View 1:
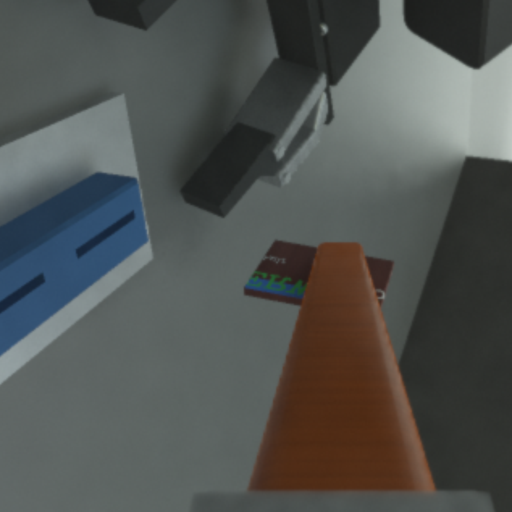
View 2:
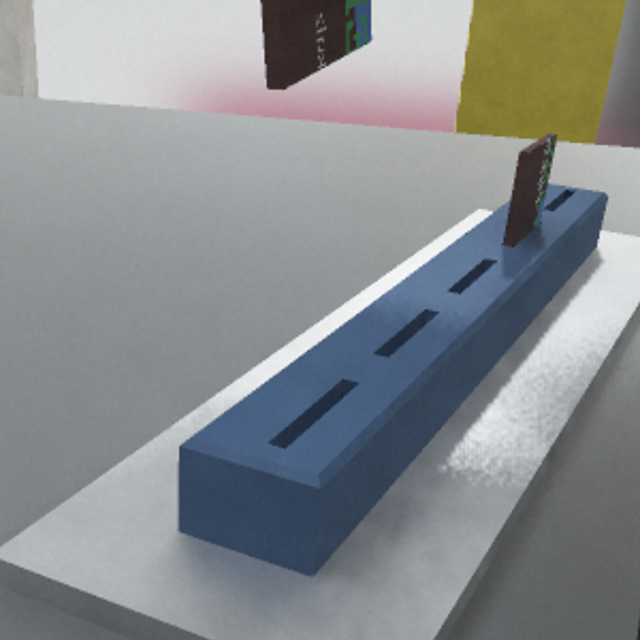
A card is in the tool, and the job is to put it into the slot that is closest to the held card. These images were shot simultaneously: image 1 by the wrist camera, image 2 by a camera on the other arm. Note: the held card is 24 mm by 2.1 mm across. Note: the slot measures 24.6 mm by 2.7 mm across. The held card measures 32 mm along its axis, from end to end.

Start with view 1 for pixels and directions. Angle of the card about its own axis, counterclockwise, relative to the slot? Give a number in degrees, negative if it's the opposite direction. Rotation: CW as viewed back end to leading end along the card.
0
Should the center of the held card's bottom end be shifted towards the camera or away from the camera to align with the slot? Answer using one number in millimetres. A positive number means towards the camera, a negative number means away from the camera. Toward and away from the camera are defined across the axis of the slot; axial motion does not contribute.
2.5
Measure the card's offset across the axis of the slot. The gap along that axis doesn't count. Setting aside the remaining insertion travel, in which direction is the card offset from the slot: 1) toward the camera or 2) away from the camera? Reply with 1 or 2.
2
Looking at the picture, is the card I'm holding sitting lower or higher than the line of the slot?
lower
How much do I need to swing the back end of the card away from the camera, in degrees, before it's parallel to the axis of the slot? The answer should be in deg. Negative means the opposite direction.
-8
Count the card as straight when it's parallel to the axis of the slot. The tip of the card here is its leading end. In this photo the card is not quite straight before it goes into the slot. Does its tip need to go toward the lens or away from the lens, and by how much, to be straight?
Away from the lens, 8°
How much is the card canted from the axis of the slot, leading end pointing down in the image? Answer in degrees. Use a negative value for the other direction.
0
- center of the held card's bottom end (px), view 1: [259, 265]
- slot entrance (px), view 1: [107, 233]
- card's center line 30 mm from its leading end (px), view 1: [378, 287]
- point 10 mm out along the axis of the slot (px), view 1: [139, 238]
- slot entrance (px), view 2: [316, 411]
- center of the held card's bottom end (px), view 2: [323, 64]
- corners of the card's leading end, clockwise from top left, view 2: [266, 90], [356, 42], [371, 42], [284, 90]
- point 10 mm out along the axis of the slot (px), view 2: [322, 343]
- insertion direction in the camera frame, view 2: [-0.05, 0.85, 0.52]
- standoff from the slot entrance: 44.0 mm
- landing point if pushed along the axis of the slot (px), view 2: [296, 410]
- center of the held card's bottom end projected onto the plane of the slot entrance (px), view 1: [112, 238]
